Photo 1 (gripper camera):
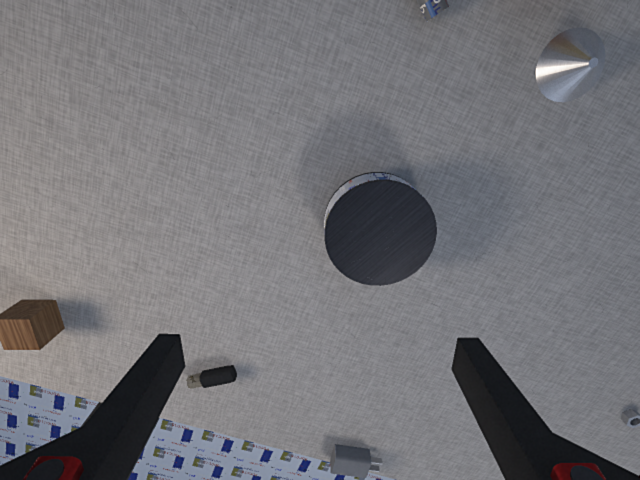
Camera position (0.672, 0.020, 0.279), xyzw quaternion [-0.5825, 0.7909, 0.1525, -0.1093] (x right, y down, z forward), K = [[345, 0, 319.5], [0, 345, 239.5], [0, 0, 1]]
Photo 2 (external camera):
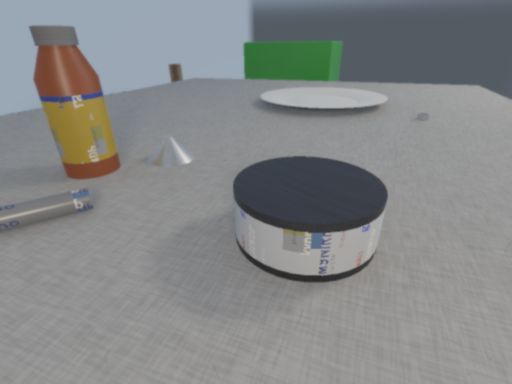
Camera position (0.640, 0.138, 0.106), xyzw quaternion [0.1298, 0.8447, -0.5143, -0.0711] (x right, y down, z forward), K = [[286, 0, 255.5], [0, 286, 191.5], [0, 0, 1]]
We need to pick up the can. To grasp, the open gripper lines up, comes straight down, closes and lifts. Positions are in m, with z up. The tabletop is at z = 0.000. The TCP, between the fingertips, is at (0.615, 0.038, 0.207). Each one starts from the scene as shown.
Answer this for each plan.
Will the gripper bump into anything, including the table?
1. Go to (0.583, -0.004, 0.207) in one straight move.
No
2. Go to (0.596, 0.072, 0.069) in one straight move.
No
